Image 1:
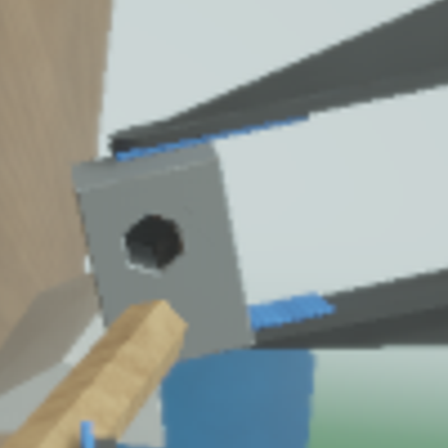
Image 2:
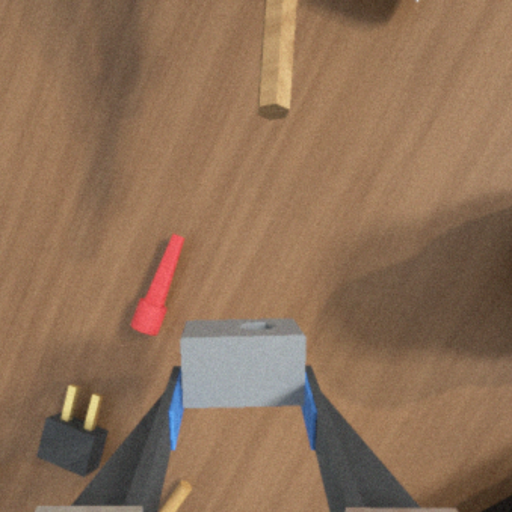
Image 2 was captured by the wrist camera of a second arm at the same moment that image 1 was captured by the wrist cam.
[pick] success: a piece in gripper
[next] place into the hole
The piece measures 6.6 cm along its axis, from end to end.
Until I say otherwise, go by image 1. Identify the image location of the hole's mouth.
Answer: (153, 244)
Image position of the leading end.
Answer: (153, 331)
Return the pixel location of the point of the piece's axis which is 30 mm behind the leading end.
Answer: (88, 411)
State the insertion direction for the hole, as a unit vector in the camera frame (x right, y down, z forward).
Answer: [0.03, -0.35, 0.94]
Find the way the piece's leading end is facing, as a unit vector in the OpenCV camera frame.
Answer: [0.33, -0.31, 0.89]
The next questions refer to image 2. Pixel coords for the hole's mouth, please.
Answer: (257, 325)
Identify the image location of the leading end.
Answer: (273, 112)
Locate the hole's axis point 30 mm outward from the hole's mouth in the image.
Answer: (256, 209)
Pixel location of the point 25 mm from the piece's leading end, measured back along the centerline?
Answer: (279, 13)
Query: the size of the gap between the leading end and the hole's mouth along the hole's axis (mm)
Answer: 53.1 mm
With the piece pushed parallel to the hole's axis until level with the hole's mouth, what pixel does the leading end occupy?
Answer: (272, 322)
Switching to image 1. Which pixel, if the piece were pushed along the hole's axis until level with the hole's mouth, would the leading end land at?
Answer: (124, 222)
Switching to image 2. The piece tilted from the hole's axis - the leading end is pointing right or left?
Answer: Left
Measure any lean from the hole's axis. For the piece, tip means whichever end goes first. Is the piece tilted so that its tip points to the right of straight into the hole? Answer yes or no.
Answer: no
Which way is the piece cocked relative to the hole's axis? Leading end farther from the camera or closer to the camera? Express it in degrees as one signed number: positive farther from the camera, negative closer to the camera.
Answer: -17
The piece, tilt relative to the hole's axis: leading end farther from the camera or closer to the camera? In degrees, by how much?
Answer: Closer, 17°
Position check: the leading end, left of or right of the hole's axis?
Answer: Right
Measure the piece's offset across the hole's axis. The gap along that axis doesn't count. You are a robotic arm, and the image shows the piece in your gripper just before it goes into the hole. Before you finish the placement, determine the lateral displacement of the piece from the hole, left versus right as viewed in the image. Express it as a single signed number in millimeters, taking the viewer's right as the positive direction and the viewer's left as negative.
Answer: +4.0 mm
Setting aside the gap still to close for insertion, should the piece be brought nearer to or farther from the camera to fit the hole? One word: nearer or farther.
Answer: nearer
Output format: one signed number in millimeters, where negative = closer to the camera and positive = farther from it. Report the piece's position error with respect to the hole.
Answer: 3.9
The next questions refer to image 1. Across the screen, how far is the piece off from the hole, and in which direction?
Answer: 3.2 mm to the left
